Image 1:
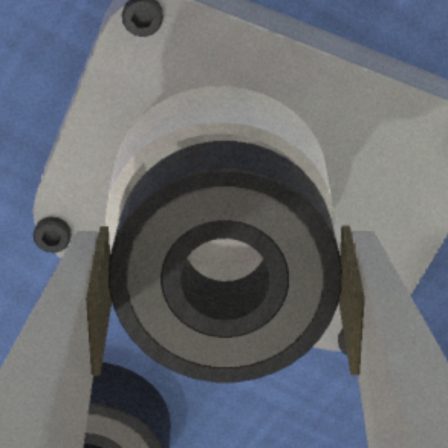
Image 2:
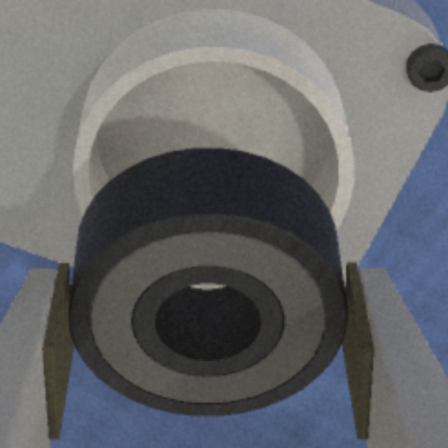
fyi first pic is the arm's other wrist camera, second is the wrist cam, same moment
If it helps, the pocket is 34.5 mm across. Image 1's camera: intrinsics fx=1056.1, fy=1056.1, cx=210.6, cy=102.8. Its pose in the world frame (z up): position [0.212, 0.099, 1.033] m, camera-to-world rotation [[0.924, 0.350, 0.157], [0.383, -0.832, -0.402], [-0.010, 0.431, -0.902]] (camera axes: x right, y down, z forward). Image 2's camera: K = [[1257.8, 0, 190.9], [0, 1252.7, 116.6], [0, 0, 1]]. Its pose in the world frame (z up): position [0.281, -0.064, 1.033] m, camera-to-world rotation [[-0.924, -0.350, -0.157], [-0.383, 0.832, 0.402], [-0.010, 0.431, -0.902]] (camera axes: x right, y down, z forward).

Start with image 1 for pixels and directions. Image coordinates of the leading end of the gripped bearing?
(225, 243)
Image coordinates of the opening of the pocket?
(219, 224)
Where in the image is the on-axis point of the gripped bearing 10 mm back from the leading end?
(225, 270)
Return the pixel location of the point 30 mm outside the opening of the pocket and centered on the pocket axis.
(219, 335)
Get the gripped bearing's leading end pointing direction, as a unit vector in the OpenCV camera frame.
[0.02, -0.28, 0.96]
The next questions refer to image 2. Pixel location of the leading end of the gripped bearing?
(207, 252)
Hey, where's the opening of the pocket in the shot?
(213, 176)
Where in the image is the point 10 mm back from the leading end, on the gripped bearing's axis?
(207, 305)
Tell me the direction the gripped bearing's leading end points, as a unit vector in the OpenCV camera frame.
[0.00, -0.57, 0.82]
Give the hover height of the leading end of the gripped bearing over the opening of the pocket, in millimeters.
13 mm
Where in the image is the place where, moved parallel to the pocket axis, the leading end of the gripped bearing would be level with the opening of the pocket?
(207, 204)
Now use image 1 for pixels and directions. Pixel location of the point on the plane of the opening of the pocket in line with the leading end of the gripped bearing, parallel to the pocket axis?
(225, 201)
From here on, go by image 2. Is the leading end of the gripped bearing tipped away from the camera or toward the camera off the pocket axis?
toward
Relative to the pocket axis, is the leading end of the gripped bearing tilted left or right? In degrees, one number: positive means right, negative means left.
0
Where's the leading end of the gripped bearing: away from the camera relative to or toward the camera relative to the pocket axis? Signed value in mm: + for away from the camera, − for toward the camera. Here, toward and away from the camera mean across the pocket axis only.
4
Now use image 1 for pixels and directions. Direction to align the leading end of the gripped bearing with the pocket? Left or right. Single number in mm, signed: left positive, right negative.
1
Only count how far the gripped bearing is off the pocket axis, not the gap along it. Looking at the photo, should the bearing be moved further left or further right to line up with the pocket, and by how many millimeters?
Further left, 1 mm
